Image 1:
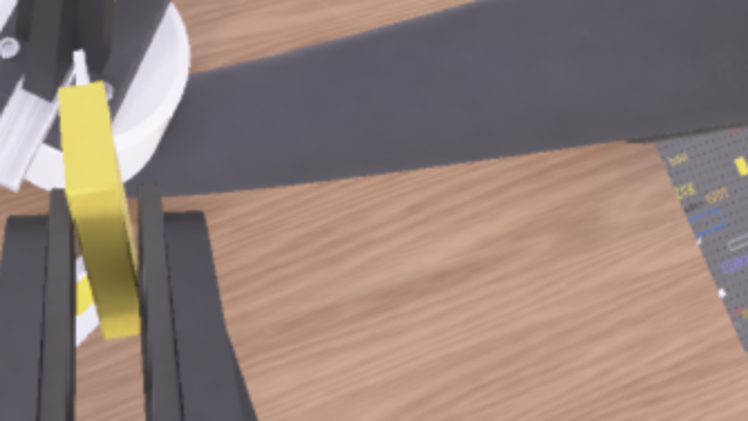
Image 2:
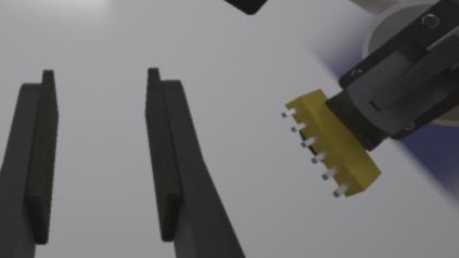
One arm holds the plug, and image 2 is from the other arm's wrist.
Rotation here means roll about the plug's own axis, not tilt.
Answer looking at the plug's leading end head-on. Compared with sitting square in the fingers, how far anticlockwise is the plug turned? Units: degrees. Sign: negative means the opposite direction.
-8
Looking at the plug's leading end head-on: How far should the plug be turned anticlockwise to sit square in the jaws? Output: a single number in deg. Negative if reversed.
8
